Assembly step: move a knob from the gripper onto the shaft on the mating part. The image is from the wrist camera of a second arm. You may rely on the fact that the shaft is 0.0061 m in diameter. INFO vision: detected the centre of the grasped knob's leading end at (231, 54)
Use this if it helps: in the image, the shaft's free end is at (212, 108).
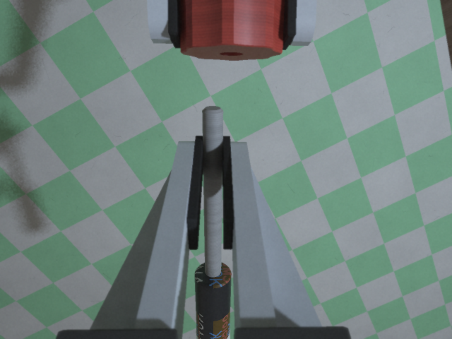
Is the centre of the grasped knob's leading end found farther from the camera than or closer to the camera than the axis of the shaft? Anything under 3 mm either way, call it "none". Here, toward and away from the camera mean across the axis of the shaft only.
none
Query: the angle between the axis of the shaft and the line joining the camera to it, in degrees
74
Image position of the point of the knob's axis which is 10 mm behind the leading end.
(231, 13)
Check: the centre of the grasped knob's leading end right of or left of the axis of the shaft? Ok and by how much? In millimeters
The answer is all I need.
4.9 mm right
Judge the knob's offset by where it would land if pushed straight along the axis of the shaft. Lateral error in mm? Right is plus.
4.9 mm
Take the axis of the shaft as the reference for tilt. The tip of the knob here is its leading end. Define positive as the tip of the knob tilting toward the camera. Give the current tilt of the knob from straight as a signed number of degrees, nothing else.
15
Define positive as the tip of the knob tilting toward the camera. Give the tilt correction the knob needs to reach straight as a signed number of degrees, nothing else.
-15
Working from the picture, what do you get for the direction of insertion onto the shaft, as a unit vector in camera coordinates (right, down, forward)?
[-0.02, 0.89, 0.45]
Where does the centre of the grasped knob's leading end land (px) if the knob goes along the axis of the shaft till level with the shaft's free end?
(230, 107)
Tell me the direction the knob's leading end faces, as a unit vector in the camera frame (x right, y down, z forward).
[-0.01, 0.98, 0.20]
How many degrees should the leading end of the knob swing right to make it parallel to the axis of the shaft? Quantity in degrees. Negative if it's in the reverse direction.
0
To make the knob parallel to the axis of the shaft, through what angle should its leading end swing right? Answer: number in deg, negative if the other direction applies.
0
